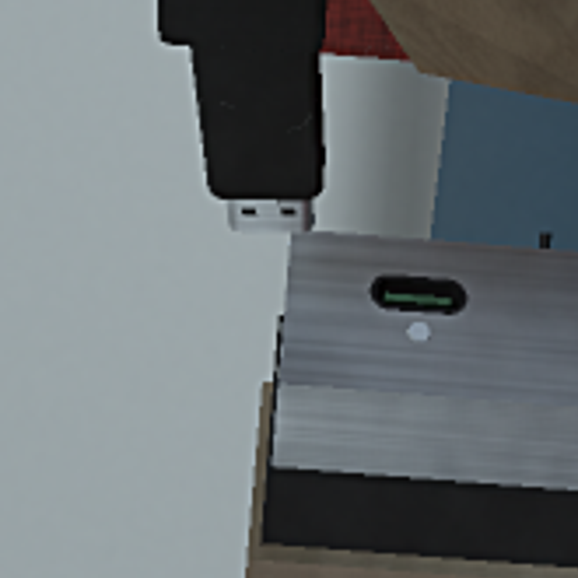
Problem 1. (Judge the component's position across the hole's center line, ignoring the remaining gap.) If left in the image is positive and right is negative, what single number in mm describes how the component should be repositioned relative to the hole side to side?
-15.2 mm

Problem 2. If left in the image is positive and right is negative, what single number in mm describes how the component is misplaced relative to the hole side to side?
+15.2 mm

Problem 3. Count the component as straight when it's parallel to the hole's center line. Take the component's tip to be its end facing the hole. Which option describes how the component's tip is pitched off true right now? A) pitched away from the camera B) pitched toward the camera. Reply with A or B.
B

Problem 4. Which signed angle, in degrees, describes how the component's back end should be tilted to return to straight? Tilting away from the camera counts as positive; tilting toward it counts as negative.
-3°

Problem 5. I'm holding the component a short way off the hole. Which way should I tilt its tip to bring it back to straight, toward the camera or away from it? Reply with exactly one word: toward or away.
away

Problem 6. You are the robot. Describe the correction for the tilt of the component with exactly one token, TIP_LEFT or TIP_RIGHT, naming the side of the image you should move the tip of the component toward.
TIP_LEFT

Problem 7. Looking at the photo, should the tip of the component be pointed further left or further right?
It should be pointed further left.
